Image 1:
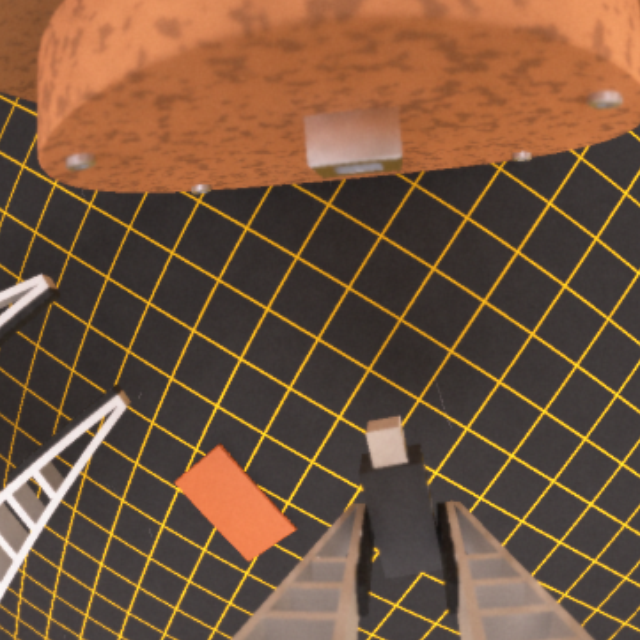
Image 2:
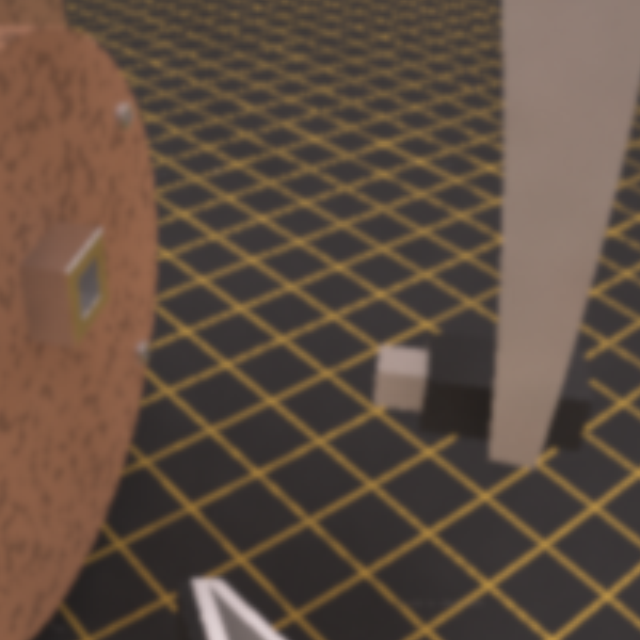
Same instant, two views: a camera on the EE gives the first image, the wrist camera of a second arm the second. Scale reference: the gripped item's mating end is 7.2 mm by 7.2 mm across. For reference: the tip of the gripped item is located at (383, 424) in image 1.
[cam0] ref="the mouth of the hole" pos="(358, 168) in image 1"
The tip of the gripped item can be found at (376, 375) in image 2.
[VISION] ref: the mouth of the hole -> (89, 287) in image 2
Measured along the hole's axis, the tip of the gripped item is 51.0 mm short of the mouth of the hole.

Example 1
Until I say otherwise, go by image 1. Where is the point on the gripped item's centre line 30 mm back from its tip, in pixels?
(409, 542)
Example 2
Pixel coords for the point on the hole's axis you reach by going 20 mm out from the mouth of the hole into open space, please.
(367, 277)
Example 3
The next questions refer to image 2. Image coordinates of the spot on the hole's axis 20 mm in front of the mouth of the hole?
(198, 304)
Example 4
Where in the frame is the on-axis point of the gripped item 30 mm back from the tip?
(552, 397)
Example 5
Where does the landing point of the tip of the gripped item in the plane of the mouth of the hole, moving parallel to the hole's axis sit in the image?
(93, 325)
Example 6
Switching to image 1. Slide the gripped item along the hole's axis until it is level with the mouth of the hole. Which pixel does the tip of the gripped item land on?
(360, 174)
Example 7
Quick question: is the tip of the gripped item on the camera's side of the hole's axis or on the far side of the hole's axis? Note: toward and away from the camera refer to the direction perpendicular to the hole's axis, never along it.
Far side
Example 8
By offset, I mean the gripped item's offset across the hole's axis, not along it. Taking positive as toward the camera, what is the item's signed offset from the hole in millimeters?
-8.0 mm
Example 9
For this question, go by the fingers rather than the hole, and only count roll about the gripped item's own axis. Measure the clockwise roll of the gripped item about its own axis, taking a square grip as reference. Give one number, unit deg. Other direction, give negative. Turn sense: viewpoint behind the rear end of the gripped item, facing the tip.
0
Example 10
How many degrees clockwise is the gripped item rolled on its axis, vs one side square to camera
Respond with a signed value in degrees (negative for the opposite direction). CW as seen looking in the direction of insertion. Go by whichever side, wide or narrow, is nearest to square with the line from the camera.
-6
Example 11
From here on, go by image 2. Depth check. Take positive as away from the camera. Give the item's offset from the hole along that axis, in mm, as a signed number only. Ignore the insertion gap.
+4.5
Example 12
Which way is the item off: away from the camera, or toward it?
away
